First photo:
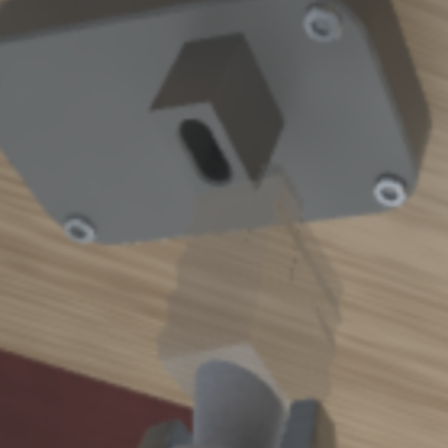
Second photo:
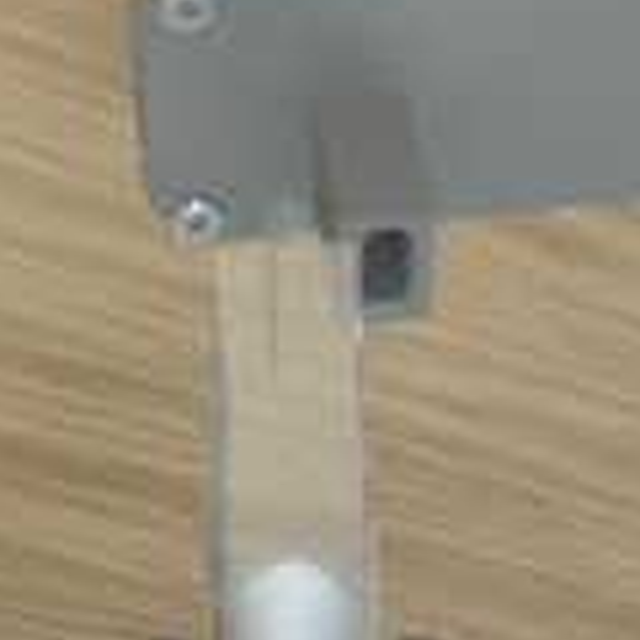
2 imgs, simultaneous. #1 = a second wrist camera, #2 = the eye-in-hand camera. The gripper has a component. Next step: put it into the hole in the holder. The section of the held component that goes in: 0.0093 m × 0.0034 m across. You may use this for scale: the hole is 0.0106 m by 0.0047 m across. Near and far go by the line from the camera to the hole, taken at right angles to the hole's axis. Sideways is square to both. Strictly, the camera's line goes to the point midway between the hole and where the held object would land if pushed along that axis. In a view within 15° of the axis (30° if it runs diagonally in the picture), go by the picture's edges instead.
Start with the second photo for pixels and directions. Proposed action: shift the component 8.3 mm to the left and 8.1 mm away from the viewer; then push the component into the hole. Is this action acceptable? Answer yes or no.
No. That move goes the wrong way. Tilt the component's rear end 6° to the right and 3° away from the viewer, pivoting on its tip. Roll it 2° clockwise, as seen from its rear end. Move the component 8.3 mm to the right and 8.1 mm away from the viewer. Then push it straight in.
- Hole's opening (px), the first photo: [204, 153]
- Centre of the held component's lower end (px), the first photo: [283, 186]
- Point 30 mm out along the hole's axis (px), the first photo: [135, 303]
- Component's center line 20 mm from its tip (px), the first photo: [264, 286]
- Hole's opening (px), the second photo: [385, 270]
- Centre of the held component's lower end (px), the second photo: [290, 234]
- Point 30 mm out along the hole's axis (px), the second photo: [446, 552]
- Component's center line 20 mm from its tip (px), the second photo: [291, 408]
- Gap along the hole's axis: 0.5 mm
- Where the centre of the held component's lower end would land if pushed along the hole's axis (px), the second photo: [289, 230]
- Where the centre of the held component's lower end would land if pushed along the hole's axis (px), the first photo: [283, 184]
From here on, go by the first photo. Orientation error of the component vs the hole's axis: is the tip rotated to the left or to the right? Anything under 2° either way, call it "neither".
Left
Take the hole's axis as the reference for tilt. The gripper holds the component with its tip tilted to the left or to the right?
The tip is tilted to the left.
